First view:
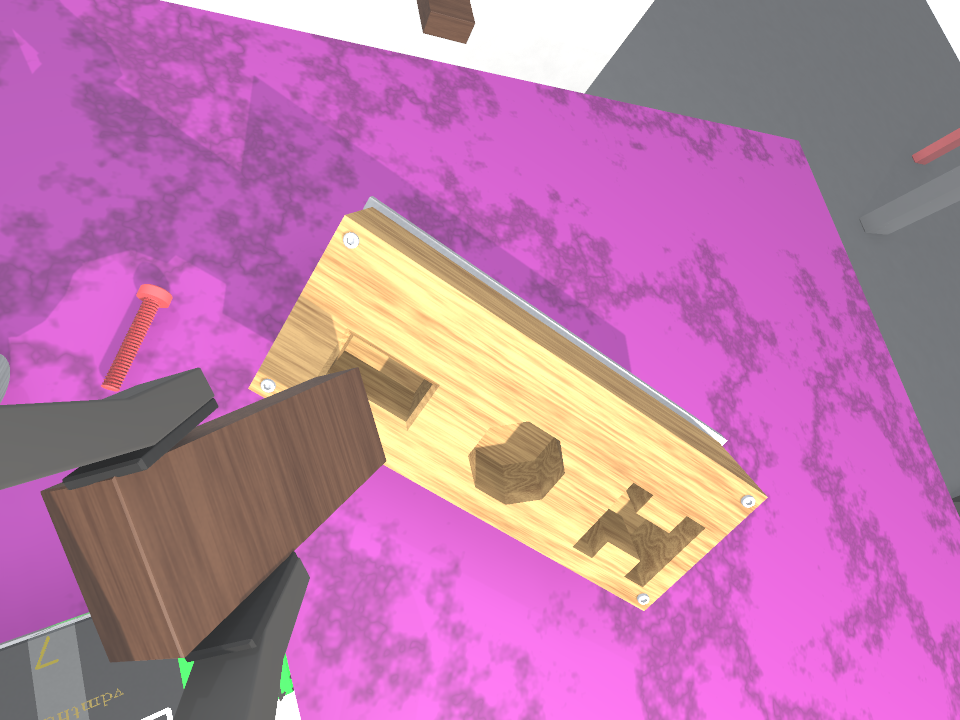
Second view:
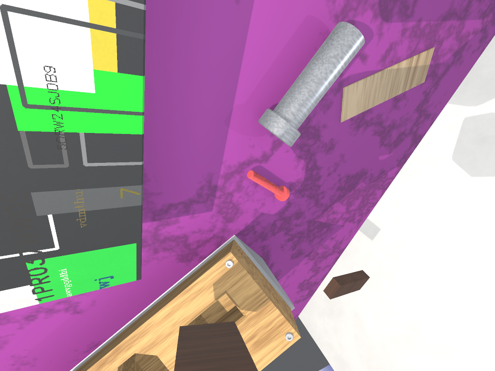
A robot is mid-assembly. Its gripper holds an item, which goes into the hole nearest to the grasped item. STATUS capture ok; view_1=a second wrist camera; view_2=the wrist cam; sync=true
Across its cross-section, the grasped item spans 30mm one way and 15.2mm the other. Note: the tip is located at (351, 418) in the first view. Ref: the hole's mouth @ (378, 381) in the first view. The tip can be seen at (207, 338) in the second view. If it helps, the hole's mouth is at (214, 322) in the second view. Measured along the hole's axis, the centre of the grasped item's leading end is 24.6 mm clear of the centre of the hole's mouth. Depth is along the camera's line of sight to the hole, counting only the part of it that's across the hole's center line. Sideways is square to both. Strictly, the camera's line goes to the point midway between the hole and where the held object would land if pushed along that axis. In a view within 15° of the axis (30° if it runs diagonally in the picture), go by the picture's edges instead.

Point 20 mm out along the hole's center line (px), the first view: (365, 407)
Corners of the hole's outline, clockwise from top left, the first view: (349, 335), (432, 386), (405, 424), (324, 376)
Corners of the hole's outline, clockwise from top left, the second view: (185, 327), (225, 294), (243, 316), (203, 349)
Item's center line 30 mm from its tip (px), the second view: (211, 366)
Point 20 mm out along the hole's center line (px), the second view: (210, 340)
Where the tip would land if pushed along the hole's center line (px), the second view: (213, 316)
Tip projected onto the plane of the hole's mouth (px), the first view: (368, 386)

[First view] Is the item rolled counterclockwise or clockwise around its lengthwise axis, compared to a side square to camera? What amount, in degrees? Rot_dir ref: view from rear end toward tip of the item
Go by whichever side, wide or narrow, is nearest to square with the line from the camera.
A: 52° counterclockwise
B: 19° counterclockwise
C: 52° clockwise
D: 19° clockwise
D

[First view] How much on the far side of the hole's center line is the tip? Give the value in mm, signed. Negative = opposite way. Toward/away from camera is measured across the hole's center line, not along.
3

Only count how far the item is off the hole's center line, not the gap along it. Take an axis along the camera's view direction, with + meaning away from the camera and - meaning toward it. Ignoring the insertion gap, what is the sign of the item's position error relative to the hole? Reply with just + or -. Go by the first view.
+

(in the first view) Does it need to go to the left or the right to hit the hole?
right

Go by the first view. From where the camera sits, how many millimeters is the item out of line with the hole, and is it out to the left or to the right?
2 mm, to the left

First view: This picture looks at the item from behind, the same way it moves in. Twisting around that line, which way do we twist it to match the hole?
Counterclockwise.

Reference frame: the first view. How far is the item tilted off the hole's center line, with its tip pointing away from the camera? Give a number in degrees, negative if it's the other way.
2

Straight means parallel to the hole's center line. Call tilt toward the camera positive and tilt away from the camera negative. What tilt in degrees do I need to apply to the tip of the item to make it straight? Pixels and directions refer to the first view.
+2°

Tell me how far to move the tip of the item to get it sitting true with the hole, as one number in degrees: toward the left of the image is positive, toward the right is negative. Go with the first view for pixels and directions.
15°

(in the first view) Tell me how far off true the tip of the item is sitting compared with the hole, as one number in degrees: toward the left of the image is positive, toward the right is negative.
-15°
